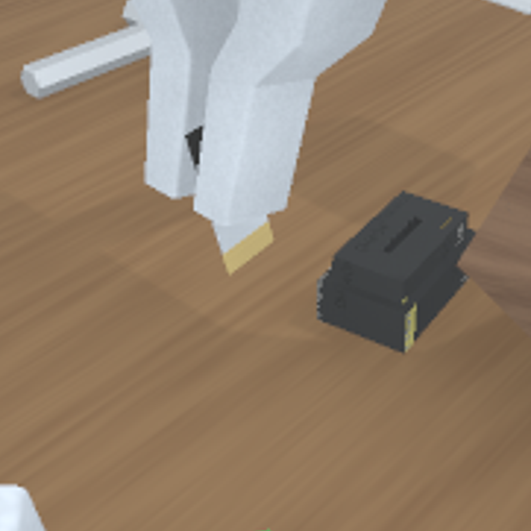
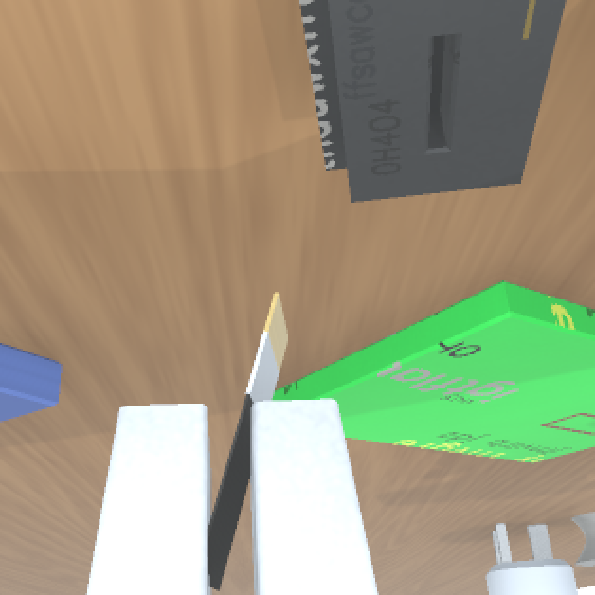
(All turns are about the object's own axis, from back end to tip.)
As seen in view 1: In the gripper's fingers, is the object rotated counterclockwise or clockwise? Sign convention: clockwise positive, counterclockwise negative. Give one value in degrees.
-8
